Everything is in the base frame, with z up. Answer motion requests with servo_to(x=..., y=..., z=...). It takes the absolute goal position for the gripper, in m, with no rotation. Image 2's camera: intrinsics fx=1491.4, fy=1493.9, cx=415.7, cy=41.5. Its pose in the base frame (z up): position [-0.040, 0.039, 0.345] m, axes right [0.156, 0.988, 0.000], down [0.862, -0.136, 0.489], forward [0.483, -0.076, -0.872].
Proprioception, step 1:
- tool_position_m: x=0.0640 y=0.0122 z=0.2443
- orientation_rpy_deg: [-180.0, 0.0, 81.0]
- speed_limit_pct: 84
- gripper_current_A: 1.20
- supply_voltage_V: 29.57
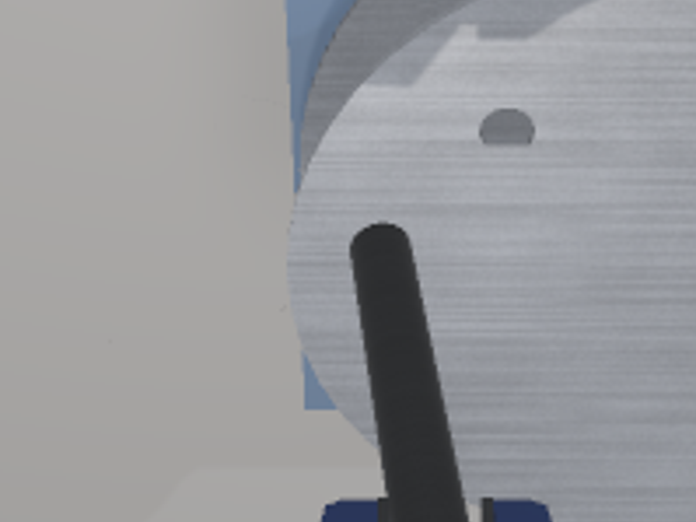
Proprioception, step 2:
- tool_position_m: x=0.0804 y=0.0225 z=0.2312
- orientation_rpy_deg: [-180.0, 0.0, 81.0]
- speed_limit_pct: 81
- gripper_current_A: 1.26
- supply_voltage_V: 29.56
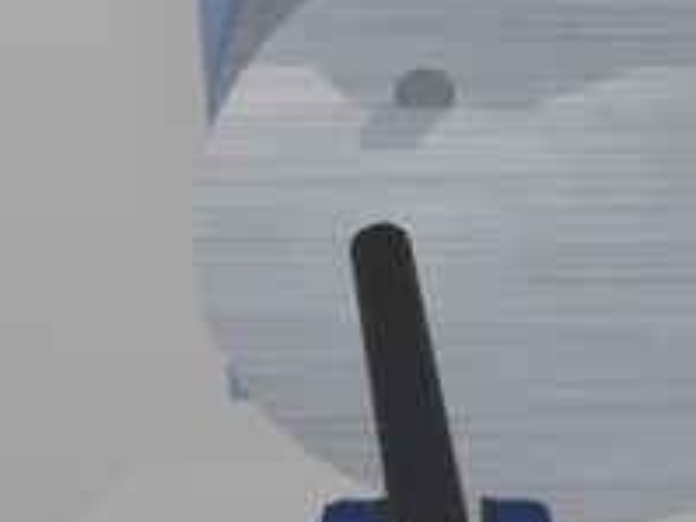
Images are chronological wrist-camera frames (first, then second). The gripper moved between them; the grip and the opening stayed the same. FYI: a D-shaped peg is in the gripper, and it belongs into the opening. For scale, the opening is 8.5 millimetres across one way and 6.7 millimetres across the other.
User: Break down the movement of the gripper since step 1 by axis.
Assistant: x=0.0164 y=0.0103 z=-0.0131
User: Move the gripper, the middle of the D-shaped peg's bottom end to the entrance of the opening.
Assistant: servo_to(x=0.0699, y=0.0302, z=0.2111)
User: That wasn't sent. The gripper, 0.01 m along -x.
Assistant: servo_to(x=0.0704, y=0.0225, z=0.2312)
